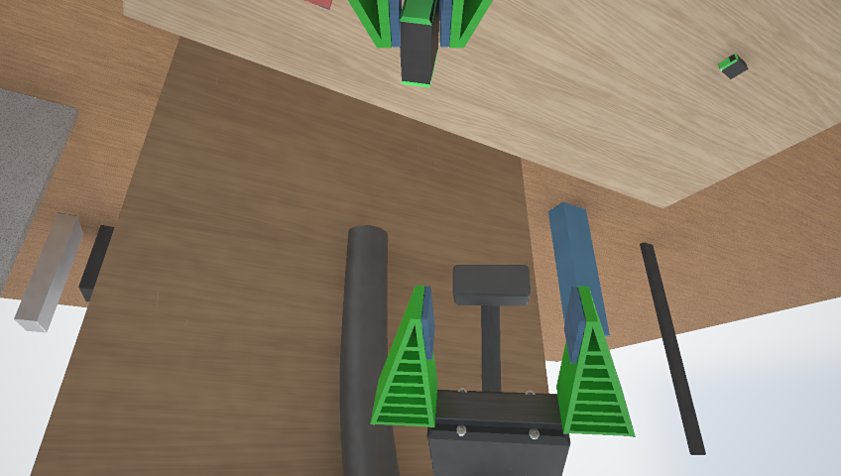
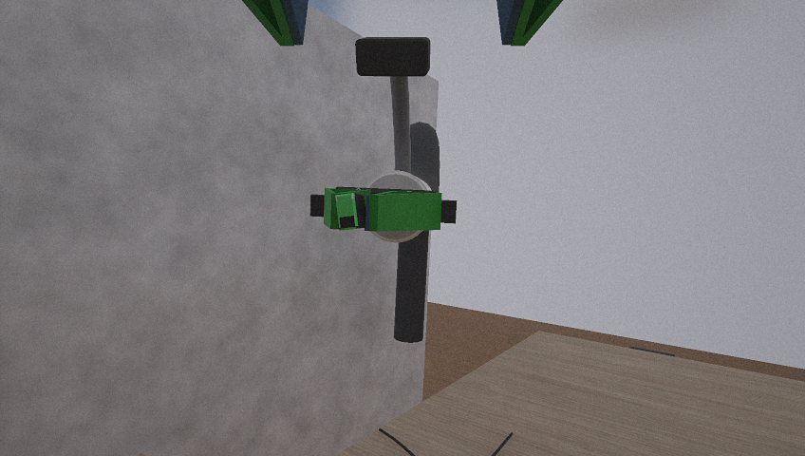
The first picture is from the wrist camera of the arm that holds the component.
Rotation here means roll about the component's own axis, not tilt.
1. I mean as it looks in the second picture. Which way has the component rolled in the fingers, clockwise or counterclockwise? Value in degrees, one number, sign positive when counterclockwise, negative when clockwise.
10
